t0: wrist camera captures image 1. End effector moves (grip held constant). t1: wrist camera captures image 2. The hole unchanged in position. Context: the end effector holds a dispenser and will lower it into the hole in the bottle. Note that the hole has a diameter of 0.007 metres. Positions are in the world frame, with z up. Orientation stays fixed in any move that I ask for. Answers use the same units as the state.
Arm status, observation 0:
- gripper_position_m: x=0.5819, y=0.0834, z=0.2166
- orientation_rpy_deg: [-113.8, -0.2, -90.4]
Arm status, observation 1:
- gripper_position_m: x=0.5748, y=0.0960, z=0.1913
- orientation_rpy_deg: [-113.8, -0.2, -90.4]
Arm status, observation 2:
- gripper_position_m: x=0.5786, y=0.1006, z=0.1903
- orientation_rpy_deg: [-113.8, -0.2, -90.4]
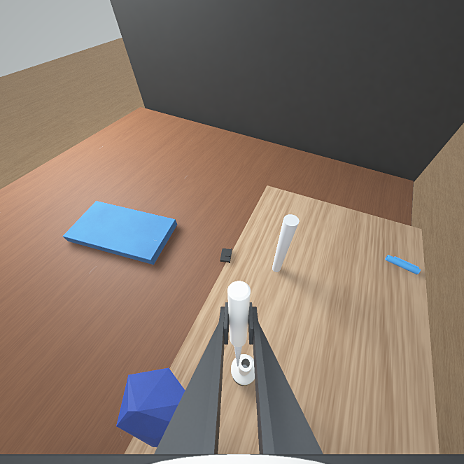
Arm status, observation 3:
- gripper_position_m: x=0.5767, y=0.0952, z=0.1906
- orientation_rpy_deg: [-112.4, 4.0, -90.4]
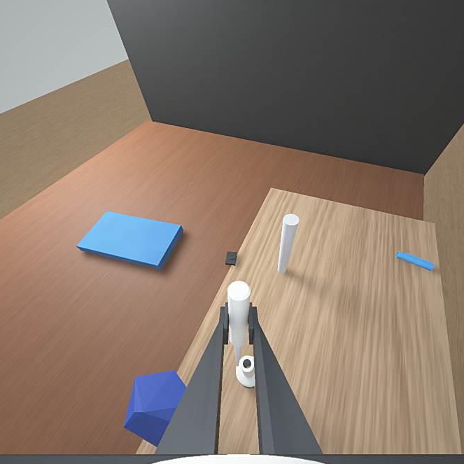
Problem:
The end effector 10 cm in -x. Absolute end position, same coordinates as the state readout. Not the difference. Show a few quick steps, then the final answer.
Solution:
Now at x=0.5767, y=0.0952, z=0.1906
Move by x=-0.1000, y=0.0000, z=0.0000
x: 0.5767 - 0.1000 = 0.4767
y: 0.0952 + 0.0000 = 0.0952
z: 0.1906 + 0.0000 = 0.1906
Final answer: x=0.4767, y=0.0952, z=0.1906
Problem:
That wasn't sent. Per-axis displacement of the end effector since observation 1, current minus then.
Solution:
x=0.0019, y=-0.0008, z=-0.0007
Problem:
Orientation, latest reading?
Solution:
[-112.4, 4.0, -90.4]
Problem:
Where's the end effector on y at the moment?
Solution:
0.0952
